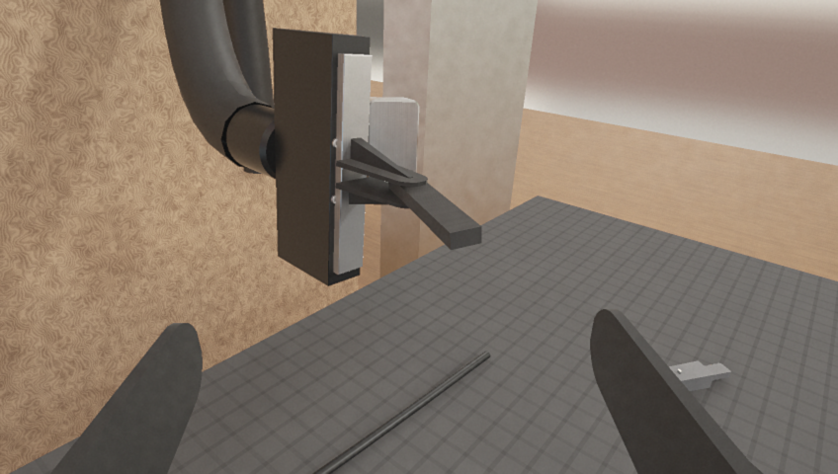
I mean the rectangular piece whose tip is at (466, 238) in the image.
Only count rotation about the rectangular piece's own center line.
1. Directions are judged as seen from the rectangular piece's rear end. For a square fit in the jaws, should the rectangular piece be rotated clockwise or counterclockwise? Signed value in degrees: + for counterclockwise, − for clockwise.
9
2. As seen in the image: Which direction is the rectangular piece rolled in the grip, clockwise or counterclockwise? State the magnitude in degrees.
counterclockwise, 9 degrees
